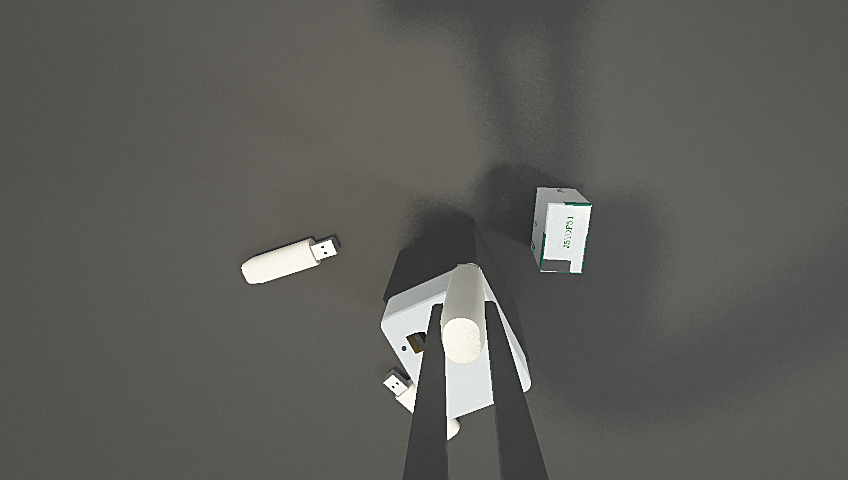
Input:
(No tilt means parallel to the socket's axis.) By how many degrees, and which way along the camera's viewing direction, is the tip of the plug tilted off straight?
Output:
5.3° away from the camera

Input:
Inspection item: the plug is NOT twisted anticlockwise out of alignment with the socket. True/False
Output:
True

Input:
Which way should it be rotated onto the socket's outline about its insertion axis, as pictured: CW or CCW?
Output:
CCW

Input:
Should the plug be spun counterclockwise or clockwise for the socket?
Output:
Counterclockwise

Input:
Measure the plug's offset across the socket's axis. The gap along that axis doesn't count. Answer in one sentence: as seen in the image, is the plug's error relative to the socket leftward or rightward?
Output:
Its error is rightward.

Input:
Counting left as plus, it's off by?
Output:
-16 mm

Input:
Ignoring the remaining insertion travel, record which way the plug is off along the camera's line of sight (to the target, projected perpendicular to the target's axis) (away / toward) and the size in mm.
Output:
Toward, 32 mm

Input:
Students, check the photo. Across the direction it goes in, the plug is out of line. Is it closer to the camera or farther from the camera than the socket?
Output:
Closer

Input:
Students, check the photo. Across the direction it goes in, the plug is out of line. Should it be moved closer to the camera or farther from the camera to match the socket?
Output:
Farther

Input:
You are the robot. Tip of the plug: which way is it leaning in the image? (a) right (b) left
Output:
a

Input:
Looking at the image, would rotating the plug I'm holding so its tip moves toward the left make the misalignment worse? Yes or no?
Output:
No

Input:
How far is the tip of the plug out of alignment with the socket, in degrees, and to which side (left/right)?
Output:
3.0 degrees, right
